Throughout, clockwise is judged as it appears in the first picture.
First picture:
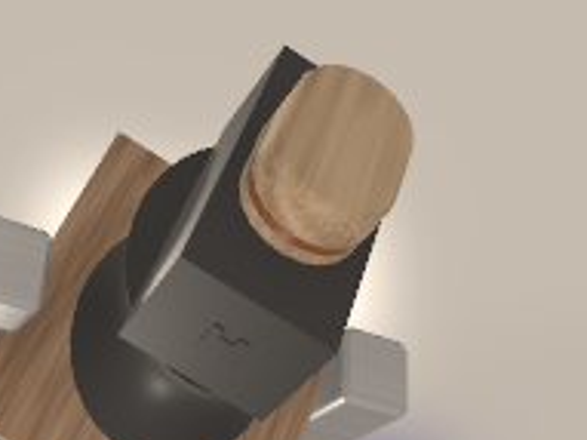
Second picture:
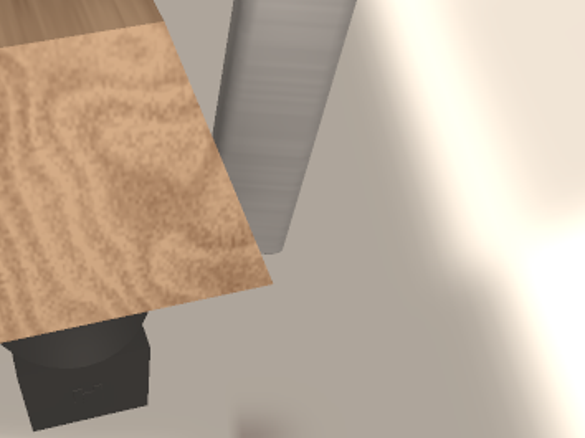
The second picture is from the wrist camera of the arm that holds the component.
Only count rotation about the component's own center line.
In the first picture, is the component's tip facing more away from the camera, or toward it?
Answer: toward
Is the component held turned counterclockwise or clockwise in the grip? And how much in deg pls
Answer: clockwise, 19 degrees
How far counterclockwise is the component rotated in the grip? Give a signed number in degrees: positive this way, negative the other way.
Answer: -19
